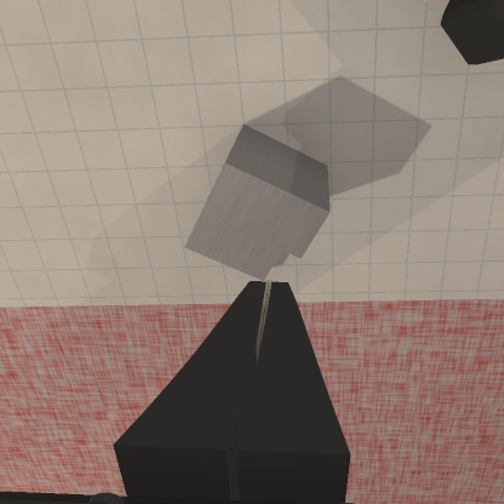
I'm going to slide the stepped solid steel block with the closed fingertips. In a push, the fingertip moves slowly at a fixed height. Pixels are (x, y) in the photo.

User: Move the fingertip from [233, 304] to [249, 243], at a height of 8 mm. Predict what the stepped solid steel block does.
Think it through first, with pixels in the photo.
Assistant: In the photo, it goes mostly up.
The center of mass is at [262, 200]. Projected to the push's height, it's at [264, 188].
The push's line passes through the center of mass.
Pushing up, through the center of mass, slides it with almost no turn.
Answer: It slides along with almost no turn.
